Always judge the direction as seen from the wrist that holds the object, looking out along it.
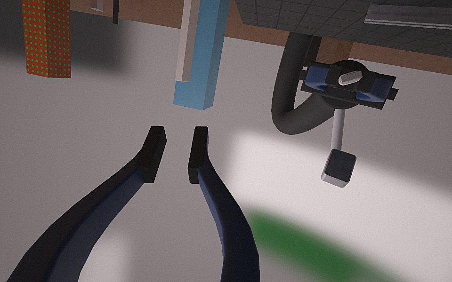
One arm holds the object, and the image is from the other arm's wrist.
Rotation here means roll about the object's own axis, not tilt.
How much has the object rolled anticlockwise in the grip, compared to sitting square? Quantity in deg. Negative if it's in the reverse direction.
-30

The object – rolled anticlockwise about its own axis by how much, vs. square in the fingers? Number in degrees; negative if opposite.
-30

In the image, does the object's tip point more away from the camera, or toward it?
Toward
